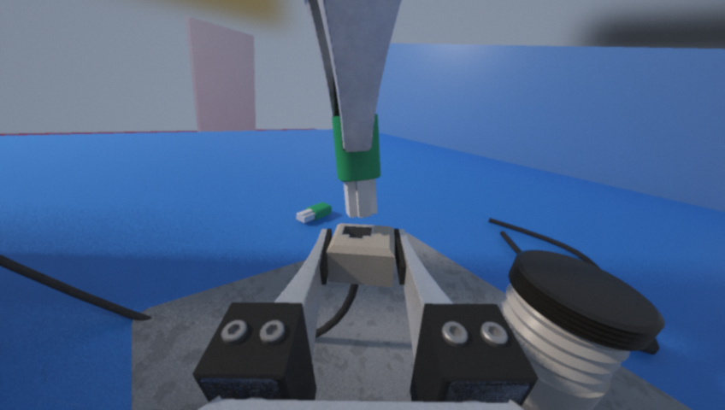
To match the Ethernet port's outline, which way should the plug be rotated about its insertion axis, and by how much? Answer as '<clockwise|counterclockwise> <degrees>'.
clockwise 23

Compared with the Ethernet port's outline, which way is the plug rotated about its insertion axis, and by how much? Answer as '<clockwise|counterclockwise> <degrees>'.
counterclockwise 23

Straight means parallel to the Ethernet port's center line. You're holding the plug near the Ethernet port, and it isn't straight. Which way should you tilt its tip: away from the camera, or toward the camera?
away

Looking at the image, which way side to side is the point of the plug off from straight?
Right

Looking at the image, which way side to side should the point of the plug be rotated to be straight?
Left

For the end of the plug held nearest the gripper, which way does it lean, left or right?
left

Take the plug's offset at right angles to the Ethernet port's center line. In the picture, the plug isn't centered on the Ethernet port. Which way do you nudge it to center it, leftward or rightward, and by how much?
Leftward, 1.8 mm

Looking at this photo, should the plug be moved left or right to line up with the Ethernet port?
It should be moved left.

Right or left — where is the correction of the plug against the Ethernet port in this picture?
Left
